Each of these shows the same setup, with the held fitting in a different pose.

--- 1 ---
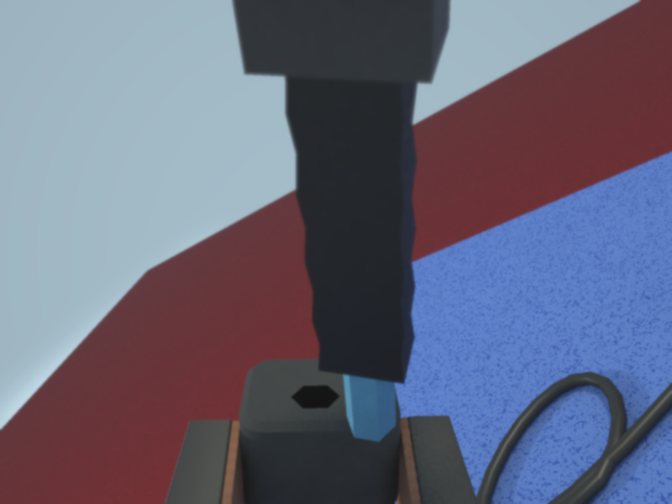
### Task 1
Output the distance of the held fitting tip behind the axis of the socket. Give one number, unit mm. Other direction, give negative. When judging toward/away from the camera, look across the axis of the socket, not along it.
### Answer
-9.9
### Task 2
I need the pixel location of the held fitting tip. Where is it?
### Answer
(371, 422)
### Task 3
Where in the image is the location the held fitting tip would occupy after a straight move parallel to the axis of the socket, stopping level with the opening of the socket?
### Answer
(371, 429)

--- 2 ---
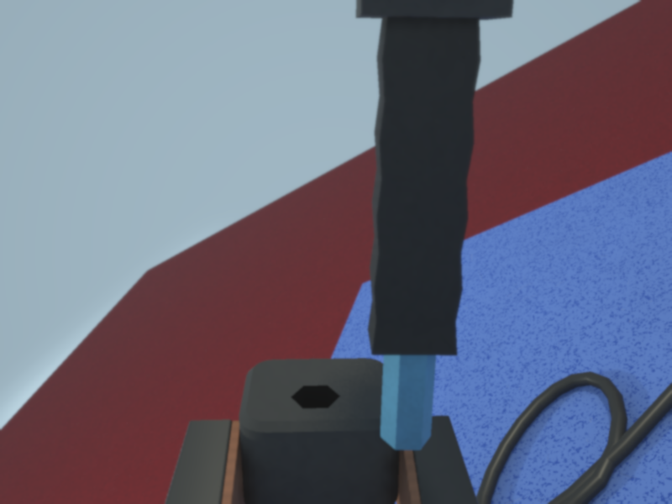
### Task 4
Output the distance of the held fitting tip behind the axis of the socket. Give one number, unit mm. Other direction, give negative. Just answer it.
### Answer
-12.0
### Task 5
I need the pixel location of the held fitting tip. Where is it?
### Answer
(405, 437)
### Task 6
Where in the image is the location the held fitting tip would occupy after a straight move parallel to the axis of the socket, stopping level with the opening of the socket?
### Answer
(405, 439)

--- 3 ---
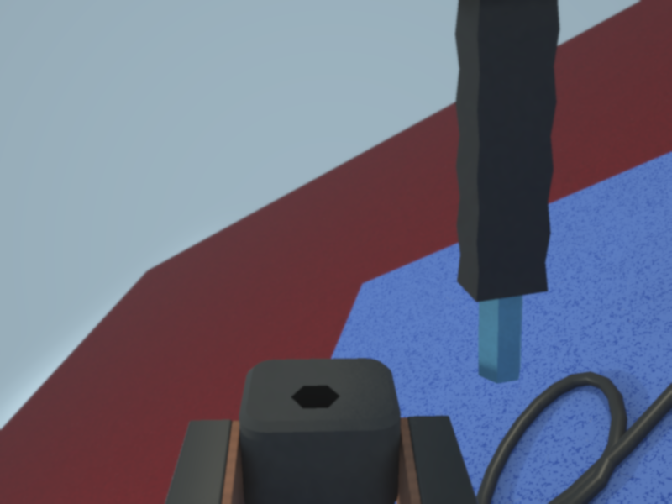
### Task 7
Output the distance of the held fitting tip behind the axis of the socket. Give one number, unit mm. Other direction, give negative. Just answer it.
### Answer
6.0
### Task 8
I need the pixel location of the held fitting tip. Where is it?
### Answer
(499, 372)
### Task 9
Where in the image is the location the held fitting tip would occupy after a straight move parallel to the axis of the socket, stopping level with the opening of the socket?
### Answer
(498, 389)

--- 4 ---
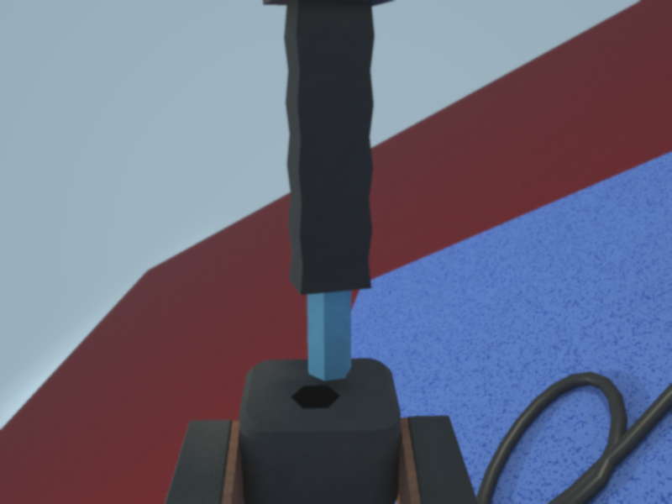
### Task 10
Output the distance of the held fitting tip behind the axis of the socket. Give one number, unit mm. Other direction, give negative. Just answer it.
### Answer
3.9
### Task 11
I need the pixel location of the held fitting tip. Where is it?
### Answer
(329, 371)
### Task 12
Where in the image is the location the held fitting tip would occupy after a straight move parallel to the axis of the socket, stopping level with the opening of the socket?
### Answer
(330, 384)

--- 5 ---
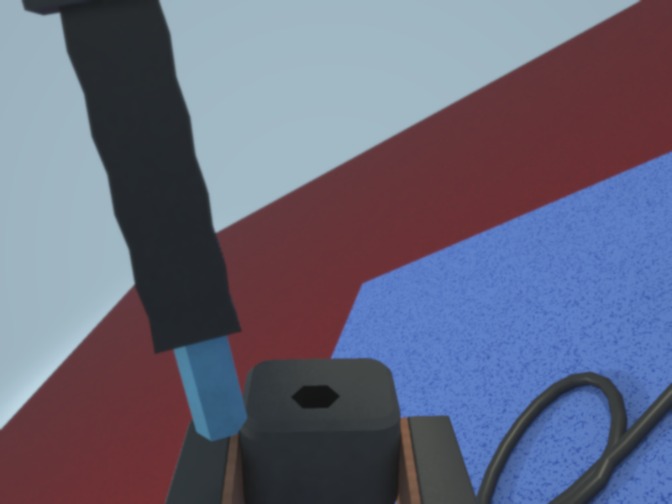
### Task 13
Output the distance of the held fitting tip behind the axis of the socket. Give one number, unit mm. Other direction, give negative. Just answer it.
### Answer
-12.2
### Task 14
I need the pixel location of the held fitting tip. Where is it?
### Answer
(222, 426)
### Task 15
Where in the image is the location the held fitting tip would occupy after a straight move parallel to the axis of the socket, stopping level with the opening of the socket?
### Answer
(223, 444)

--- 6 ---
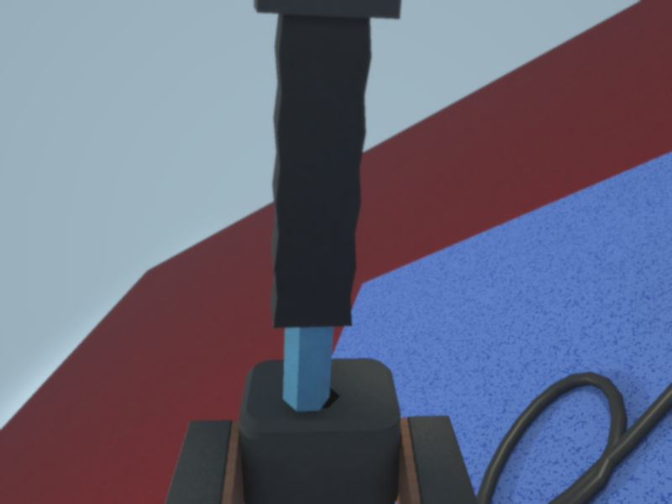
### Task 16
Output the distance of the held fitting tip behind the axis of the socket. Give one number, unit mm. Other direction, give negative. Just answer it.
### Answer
-2.7
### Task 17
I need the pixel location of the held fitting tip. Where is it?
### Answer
(306, 399)
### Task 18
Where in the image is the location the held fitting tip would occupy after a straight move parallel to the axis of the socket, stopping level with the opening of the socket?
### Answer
(306, 405)

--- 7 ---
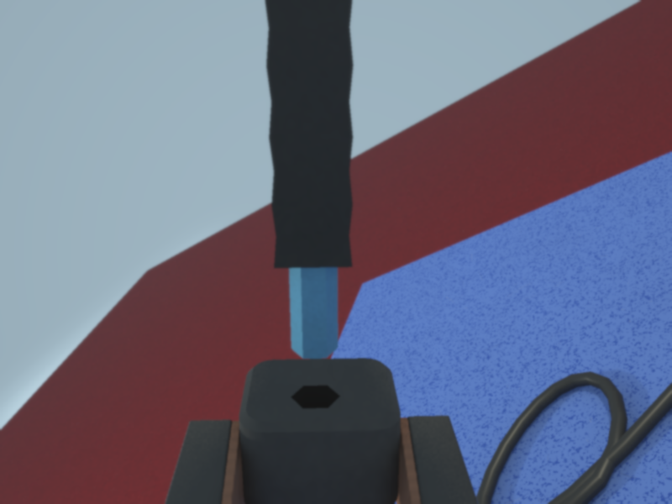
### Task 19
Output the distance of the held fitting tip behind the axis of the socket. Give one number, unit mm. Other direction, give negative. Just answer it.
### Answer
0.0
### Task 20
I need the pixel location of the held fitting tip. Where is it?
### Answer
(314, 349)
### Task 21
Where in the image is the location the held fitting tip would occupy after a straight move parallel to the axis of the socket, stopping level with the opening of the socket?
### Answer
(315, 396)

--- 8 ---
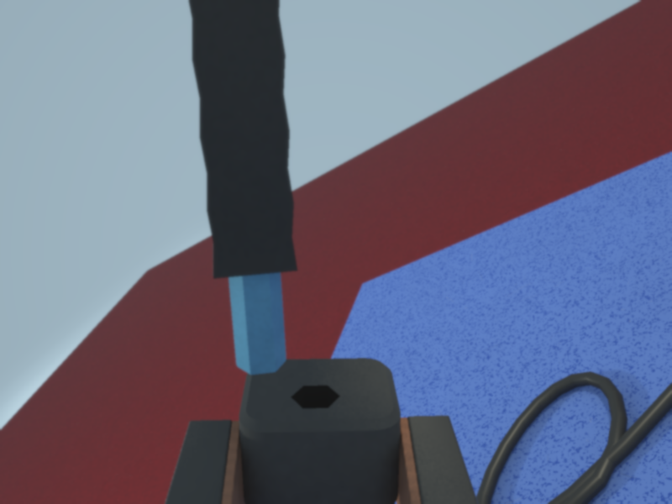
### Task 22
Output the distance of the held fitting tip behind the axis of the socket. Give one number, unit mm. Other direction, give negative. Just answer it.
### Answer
-6.8
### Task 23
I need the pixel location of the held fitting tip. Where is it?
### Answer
(261, 364)
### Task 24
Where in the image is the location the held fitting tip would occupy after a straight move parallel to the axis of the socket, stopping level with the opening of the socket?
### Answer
(264, 421)
